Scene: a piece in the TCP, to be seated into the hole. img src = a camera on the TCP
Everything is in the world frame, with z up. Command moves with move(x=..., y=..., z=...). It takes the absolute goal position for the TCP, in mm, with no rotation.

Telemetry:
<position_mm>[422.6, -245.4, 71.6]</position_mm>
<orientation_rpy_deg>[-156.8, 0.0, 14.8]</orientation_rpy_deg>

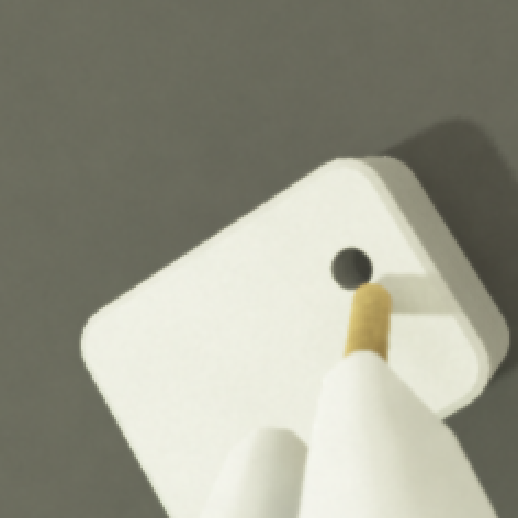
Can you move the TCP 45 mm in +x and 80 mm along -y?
move(x=467.6, y=-325.4, z=71.6)
